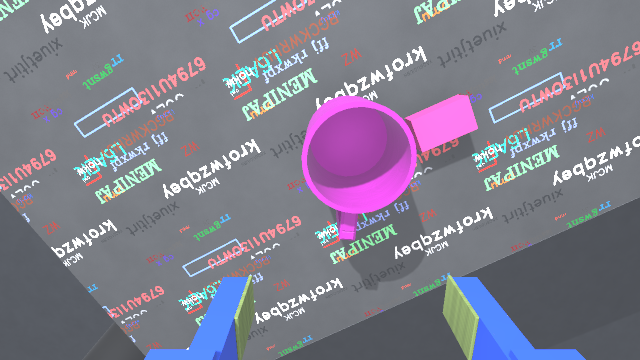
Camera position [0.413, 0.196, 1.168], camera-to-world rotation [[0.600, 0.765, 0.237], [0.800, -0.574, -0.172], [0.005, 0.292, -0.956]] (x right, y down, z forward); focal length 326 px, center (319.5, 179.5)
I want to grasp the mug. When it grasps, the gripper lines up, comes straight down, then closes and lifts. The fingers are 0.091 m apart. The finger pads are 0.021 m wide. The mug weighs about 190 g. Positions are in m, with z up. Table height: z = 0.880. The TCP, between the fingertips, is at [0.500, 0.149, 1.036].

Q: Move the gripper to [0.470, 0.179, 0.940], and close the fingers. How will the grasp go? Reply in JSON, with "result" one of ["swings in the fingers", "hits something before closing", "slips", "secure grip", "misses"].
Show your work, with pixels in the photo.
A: Open fingertips: [283, 160] and [409, 160]
Their height above the table: 0.060 m
Way in: clear.
The fingers overlap it by 0.022 m from their tips.
Width at the pads: 0.073 m
Once gripped, the pads press on it head-on.
Weight: about 190 g
Center of mass: [351, 153], 0.002 m horizontally from the middle of where it's gripped
The pads can hold that.
Answer: {"result": "secure grip"}

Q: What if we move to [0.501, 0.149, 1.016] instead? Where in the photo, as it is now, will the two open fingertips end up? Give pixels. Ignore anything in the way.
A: [261, 271] and [431, 271]

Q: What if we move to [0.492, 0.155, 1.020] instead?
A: [258, 258] and [435, 258]
